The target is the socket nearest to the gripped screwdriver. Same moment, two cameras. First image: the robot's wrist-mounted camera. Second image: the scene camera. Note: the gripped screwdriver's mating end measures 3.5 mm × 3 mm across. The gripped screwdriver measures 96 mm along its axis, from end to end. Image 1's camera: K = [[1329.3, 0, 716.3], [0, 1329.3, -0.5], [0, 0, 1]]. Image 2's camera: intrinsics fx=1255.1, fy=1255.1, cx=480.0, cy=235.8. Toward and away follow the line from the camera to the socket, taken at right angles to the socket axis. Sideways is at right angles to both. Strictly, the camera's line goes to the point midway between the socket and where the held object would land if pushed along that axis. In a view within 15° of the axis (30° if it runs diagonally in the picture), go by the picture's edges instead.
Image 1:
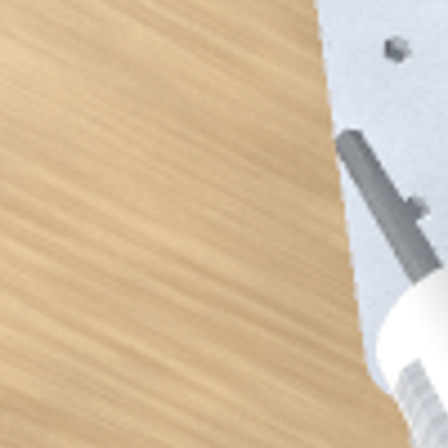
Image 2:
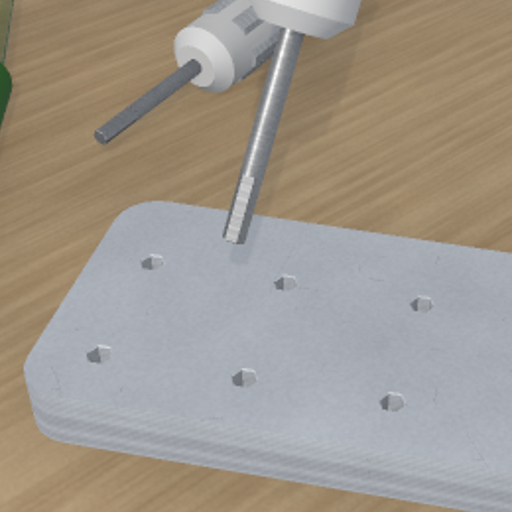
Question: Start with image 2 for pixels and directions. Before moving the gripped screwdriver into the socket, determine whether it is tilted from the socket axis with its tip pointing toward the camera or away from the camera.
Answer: toward

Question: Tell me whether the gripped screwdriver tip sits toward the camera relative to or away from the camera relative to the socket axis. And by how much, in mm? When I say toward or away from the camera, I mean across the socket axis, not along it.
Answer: away, 0.6 mm

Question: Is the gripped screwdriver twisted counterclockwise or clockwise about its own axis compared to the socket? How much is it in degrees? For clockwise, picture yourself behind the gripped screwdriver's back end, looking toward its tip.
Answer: Hard to tell from this view: somewhere between 22° clockwise and 8° counterclockwise. A closer look or another angle would help.

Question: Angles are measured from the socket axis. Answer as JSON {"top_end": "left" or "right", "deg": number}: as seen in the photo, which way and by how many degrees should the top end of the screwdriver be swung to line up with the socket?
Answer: {"top_end": "left", "deg": 20}
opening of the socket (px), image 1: (397, 50)
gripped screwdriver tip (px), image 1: (347, 139)
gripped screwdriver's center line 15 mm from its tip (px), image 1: (391, 212)
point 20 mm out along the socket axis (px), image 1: (360, 113)
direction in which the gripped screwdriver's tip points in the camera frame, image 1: [-0.51, -0.43, 0.74]
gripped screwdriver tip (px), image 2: (233, 240)
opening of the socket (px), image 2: (244, 377)
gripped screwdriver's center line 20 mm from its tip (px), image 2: (270, 108)
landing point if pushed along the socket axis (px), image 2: (244, 375)
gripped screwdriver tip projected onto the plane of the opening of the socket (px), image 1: (401, 49)

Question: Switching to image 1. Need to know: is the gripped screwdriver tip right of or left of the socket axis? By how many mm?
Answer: right, 0.3 mm
